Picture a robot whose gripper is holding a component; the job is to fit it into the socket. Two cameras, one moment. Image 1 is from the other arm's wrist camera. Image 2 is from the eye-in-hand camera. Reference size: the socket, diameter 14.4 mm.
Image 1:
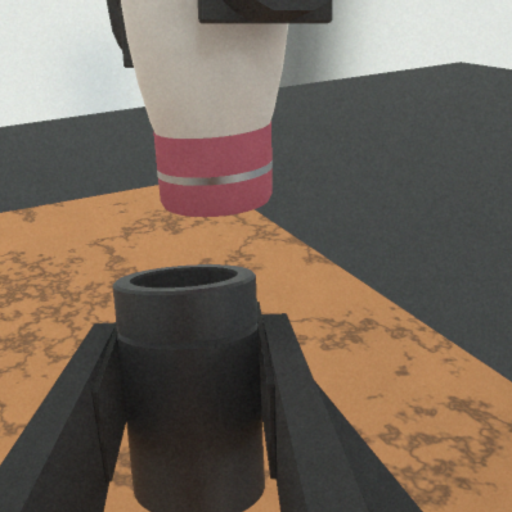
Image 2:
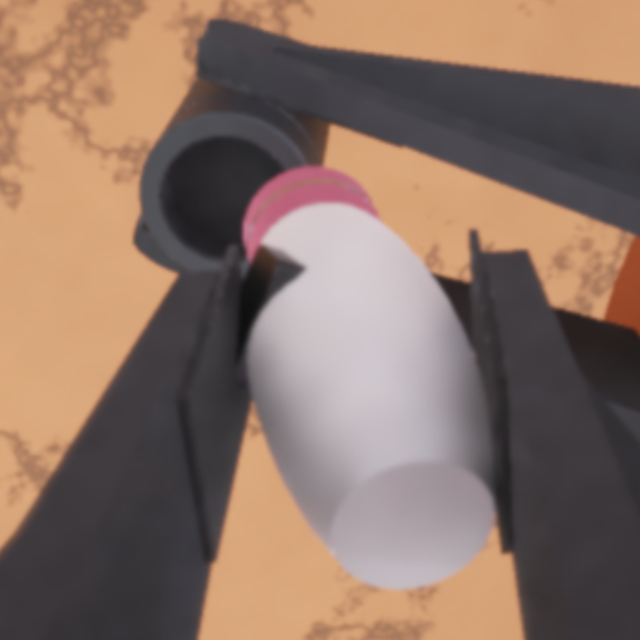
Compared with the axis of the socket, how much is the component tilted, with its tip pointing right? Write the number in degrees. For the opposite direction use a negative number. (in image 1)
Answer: 0.2
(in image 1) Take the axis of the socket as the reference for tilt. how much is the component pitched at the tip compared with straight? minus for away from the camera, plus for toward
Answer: -13.5°
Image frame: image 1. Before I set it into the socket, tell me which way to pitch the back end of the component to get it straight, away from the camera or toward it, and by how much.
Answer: Away from the camera by 13.5°
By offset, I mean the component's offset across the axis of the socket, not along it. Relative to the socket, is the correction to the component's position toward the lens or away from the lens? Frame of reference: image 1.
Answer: Away from the lens
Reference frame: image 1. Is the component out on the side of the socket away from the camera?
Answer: No
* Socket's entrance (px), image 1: (183, 276)
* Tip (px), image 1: (215, 200)
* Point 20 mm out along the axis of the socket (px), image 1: (172, 128)
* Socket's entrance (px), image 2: (226, 200)
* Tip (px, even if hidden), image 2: (309, 225)
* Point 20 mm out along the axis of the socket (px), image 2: (197, 275)
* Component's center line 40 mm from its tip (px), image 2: (398, 483)
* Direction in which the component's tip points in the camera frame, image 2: [-0.13, -0.48, 0.87]
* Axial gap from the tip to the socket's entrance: 1.07 cm
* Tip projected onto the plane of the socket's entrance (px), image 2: (315, 188)
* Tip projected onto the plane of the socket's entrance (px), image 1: (220, 286)
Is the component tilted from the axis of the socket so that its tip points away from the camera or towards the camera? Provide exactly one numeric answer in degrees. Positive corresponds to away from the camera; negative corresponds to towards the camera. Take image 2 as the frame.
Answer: -1.0
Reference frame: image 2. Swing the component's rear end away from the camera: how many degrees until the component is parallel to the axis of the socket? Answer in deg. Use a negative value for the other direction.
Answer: -1.0
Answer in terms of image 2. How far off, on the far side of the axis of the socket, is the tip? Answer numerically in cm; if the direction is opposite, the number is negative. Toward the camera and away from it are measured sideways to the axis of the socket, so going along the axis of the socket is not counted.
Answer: -0.43
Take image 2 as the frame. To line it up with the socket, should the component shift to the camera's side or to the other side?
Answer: the other side
